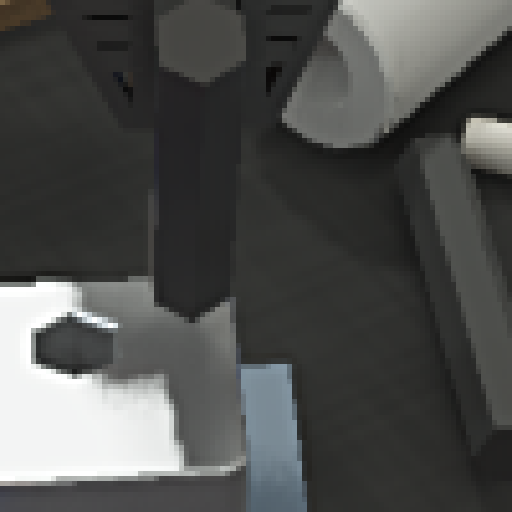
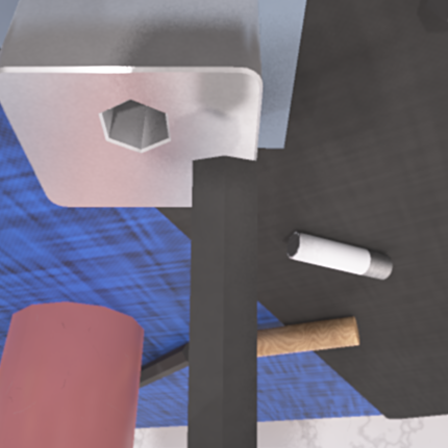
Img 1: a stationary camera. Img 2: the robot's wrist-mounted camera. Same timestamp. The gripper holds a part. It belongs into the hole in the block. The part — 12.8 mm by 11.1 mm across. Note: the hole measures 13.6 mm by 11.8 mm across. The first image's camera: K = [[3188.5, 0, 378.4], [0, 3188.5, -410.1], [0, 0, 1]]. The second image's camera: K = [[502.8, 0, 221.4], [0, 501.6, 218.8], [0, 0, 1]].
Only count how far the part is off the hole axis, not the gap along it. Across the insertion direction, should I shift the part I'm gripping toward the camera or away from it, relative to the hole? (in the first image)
I should shift it toward the camera.
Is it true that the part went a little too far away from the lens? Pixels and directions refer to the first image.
Yes
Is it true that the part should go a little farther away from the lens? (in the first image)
No
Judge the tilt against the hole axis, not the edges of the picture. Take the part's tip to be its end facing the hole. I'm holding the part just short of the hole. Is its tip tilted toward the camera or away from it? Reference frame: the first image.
Away from the camera.
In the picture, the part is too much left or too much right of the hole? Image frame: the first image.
Too much right
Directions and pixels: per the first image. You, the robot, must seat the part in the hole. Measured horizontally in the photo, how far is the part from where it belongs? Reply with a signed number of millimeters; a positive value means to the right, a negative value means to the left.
+16.9 mm
